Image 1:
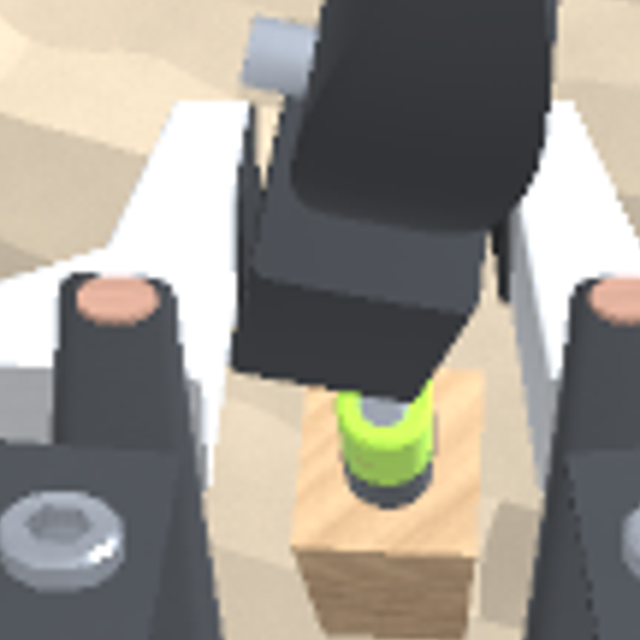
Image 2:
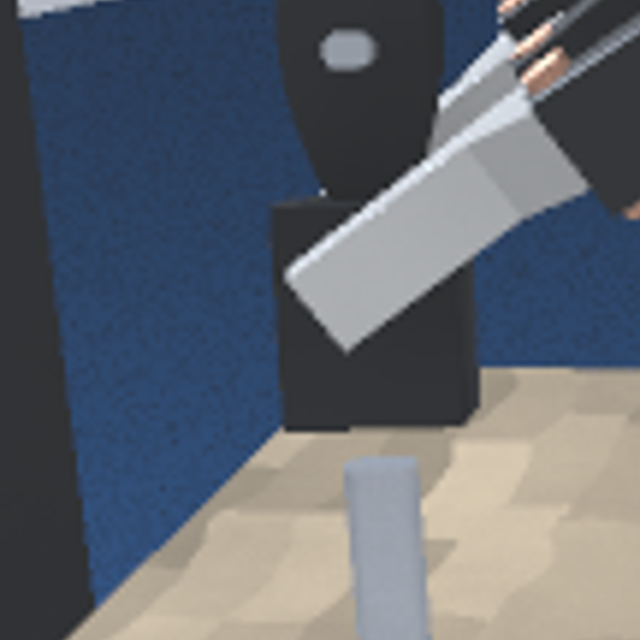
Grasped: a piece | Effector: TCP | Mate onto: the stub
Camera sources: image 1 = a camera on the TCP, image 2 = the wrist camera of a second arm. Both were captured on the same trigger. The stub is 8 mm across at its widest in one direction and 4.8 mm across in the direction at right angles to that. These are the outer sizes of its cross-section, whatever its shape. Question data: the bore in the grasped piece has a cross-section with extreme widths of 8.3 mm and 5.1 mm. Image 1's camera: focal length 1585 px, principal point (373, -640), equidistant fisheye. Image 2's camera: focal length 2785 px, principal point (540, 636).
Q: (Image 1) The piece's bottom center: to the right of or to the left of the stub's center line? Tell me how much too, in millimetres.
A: 3 mm left

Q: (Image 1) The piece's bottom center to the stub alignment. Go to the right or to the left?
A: right

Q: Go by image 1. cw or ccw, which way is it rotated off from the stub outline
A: cw

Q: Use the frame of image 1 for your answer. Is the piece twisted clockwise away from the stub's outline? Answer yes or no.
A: Yes

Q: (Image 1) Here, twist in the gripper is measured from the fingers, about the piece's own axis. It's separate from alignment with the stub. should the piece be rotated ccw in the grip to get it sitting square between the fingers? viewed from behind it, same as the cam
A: yes

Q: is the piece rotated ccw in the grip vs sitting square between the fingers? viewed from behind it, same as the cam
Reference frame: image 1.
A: no

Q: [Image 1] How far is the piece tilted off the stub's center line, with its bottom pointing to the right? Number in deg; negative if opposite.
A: -10.3

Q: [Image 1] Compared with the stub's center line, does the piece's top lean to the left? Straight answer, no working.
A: no

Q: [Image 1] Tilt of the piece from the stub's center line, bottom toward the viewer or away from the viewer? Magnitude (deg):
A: 2.3 degrees away

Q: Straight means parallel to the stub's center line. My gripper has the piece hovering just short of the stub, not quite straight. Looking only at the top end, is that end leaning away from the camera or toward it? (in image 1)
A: Toward the camera.
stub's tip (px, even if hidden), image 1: (377, 303)
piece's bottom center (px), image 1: (339, 287)
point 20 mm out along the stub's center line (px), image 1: (369, 209)
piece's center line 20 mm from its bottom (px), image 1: (376, 193)
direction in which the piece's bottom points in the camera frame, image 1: [-0.15, 0.80, 0.58]
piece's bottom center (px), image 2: (383, 420)
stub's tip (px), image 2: (380, 463)
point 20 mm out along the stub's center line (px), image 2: (365, 280)
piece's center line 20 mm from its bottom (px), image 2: (372, 225)
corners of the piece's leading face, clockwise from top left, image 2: (280, 433), (306, 412), (481, 407), (465, 427)
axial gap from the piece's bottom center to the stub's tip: 6 mm
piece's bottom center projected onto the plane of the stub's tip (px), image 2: (387, 472)
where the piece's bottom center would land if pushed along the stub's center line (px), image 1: (342, 311)

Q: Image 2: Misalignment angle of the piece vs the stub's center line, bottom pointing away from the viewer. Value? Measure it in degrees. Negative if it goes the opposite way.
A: -10.4

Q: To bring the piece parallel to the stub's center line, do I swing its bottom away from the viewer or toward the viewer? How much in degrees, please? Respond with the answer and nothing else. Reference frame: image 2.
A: 10.4 degrees away
